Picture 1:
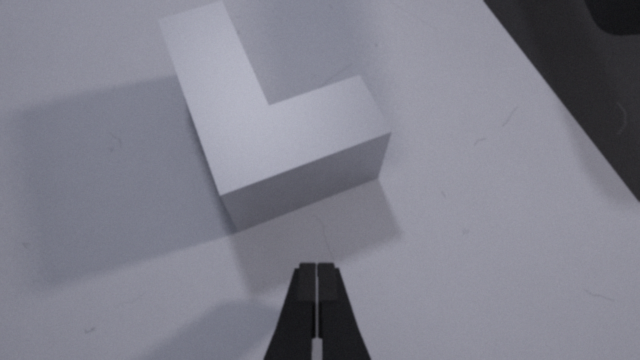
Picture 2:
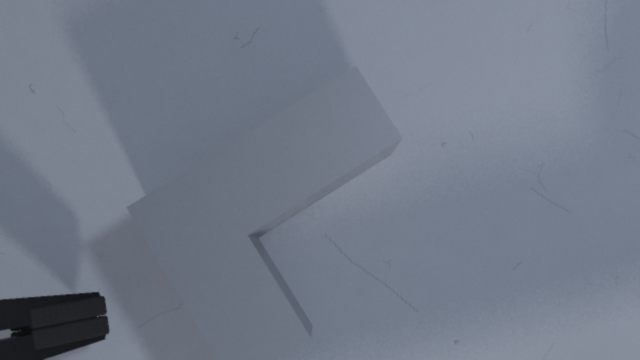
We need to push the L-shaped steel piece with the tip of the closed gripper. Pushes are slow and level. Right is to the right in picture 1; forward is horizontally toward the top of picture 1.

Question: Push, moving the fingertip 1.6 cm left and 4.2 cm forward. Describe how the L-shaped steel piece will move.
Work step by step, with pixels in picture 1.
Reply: The push goes from [316, 279] to [272, 162].
In picture 1, it goes mostly up.
The center of mass is at [259, 124]. Projected to the push's height, it's at [261, 133].
The push's line passes through the center of mass.
Pushing up, through the center of mass, slides it with almost no turn.
Answer: It slides along with almost no turn.

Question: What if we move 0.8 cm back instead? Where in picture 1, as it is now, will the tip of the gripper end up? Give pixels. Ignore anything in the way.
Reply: [316, 304]

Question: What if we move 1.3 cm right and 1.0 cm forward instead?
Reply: [355, 249]
